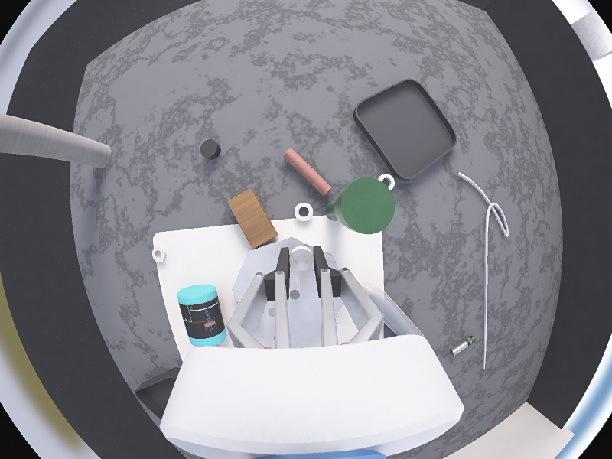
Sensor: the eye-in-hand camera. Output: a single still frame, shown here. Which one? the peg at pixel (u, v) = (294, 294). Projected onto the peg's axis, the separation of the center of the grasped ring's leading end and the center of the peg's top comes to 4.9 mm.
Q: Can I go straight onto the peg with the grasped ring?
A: No. Tilt the grasped ring's back end 18.3° to the near side, pivoting on its leading end. Shift the grasped ring 6 mm left and 40 mm to the far side. Then push it straight on.

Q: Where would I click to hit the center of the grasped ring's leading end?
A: (301, 256)

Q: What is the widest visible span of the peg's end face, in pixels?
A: 10

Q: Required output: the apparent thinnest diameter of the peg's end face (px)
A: 9

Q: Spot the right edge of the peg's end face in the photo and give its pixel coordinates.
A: (299, 294)

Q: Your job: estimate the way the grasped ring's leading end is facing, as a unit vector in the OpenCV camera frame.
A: [-0.06, -0.34, 0.94]

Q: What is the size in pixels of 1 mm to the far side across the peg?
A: 0.9

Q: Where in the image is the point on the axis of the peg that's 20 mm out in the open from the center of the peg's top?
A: (294, 302)

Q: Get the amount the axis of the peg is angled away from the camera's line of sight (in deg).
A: 20.1

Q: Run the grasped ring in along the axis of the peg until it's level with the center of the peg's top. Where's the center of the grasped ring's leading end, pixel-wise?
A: (301, 255)

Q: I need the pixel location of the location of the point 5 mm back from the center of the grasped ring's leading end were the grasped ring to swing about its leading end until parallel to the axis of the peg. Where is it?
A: (301, 257)
